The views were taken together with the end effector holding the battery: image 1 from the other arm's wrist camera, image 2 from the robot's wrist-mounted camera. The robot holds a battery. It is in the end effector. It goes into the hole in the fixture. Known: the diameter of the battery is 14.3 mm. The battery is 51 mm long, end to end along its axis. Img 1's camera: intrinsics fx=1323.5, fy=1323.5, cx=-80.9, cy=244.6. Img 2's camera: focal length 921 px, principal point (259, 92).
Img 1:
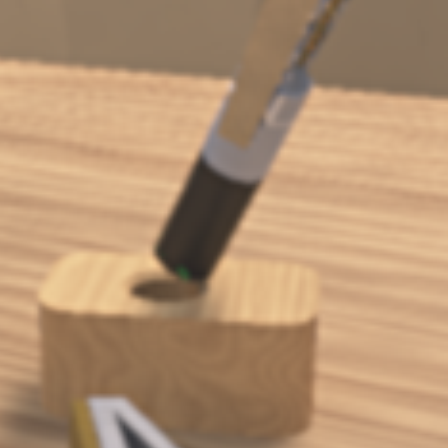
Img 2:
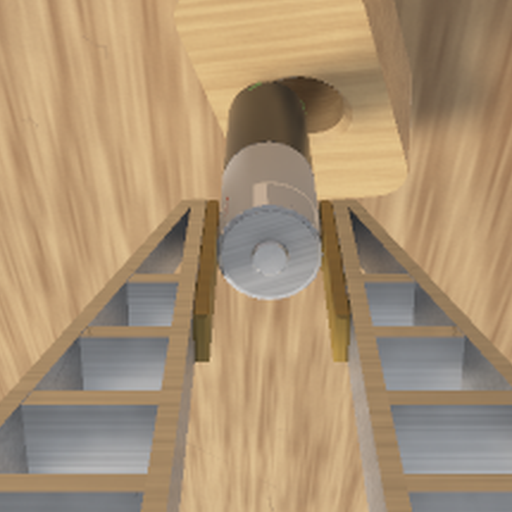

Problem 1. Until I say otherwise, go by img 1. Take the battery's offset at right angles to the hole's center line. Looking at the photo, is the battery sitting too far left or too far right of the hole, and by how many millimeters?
Too far right, 3.9 mm

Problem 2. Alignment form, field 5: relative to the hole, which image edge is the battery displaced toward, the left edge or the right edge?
Right edge

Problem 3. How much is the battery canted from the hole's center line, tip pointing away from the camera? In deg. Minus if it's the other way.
+18

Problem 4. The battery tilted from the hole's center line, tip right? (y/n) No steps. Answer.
no

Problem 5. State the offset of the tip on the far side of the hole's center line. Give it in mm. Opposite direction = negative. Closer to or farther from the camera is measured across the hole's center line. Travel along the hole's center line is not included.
+5.1

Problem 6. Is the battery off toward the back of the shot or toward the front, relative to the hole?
Toward the back
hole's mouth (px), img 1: (164, 285)
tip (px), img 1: (183, 259)
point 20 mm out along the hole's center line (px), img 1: (165, 197)
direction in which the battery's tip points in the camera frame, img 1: [-0.24, 0.73, 0.65]
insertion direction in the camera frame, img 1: [0.06, 0.93, 0.35]
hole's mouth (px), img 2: (302, 112)
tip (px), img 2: (267, 117)
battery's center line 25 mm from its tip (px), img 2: (268, 175)
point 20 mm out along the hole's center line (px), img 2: (289, 195)
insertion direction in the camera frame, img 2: [0.15, -0.70, 0.70]
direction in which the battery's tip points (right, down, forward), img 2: [0.00, -0.34, 0.94]
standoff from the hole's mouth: 3.9 mm
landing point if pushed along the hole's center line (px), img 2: (270, 102)
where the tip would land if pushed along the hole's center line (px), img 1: (183, 276)

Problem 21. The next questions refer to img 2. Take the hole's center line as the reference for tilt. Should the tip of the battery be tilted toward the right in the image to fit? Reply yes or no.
yes
